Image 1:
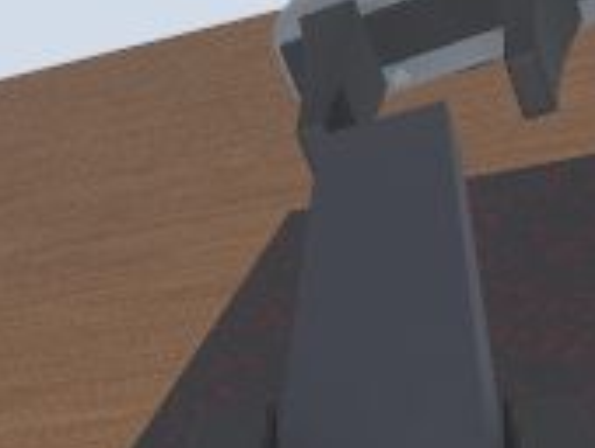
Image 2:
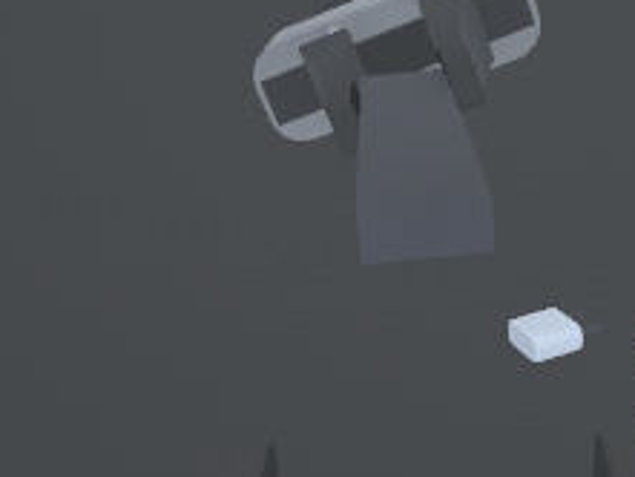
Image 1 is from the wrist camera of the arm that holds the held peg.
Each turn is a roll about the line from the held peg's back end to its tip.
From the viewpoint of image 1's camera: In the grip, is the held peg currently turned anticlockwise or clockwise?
Anticlockwise

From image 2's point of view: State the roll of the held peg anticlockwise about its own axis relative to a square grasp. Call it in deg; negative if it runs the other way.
-16

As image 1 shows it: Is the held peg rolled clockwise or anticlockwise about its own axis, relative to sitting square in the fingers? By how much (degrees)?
16° anticlockwise

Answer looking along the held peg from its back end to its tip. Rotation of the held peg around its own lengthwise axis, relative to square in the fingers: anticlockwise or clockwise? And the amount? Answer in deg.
16° anticlockwise

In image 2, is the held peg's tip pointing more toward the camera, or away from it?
Toward
